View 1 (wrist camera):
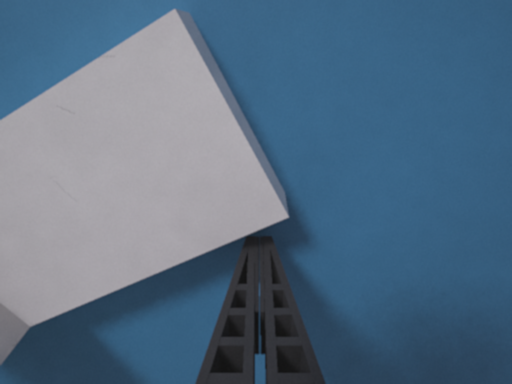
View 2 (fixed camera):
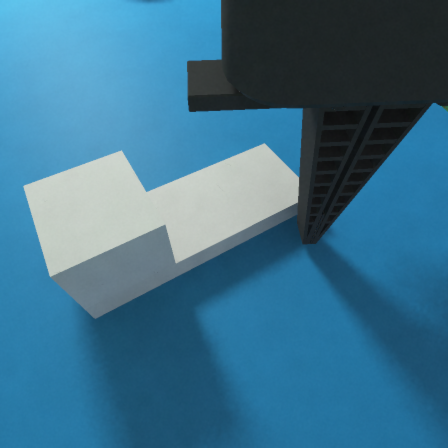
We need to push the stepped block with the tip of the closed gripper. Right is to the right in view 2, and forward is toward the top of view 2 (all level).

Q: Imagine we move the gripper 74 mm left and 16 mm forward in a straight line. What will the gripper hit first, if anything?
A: The stepped block
